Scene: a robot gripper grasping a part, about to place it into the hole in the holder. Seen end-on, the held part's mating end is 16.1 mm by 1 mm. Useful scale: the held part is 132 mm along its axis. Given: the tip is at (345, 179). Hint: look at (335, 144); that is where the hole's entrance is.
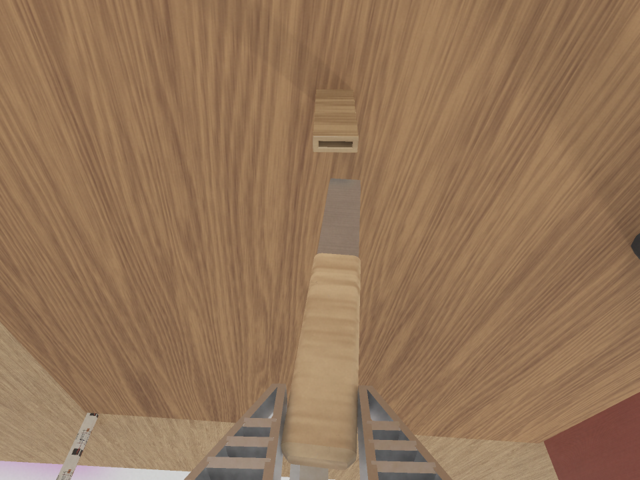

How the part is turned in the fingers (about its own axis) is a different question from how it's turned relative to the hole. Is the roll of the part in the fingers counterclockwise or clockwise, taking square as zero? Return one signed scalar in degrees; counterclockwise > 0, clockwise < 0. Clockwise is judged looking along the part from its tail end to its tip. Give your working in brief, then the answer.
Across its tip, its midline runs from (330, 178) to (360, 180)
Square in the fingers, that would run from (330, 178) to (360, 180)
So it's rolled about 0°
=> 0
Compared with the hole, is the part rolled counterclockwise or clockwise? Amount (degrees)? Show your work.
Across its tip, its midline runs from (330, 178) to (360, 180)
Matched to the hole, that would run from (330, 178) to (360, 180)
So it's rolled about 0°
=> 0 degrees
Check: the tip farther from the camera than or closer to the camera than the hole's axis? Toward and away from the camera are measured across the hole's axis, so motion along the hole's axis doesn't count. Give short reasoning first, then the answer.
Tip at (345, 179), hole at (335, 144)
Gap along the axis ≈ 21.2 mm
Pushed straight in, it lands at (344, 157)
Its miss has a component of 13.4 px farther from the camera
Scale that way ≈ 1.6 px/mm
Offset = 13.4 / 1.6 = 8.4 mm
=> Farther
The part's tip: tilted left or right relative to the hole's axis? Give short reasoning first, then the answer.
Tip at (345, 179)
50 mm back along its center line: (339, 238)
If it were straight, that would be at (348, 248)
The difference has a component of 9.2 px left
At about 2.42 px/mm, that's 9.2 / 2.42 = 3.8 mm
Its tail end leans asin(3.8 / 50) = 4° that way, so its tip points right
=> Right
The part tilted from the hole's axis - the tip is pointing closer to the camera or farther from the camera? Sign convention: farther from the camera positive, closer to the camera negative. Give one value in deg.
6
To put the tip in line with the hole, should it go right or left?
Left
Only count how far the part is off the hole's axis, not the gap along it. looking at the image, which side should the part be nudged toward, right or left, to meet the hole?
left
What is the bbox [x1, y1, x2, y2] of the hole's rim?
[318, 141, 352, 147]
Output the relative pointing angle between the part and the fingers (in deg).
6 degrees
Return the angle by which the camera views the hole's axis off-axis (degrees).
29 degrees
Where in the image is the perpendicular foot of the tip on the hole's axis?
(335, 166)
